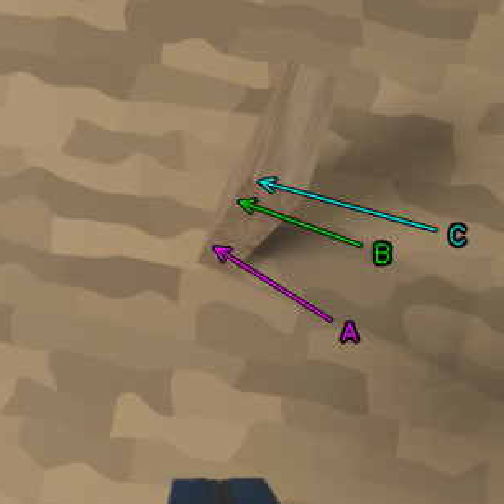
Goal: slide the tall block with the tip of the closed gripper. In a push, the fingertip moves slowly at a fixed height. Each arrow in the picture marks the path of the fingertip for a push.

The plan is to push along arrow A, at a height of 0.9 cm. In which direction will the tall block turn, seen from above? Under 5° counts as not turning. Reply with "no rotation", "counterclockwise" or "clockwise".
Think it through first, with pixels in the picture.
The push goes from (330, 320) to (215, 248).
In the picture, it goes mostly left.
The center of mass is at (252, 192). Projected to the push's height, it's at (231, 224).
The push's line passes below the center of mass.
Pushing left, below the center of mass, turns it clockwise.
Answer: clockwise
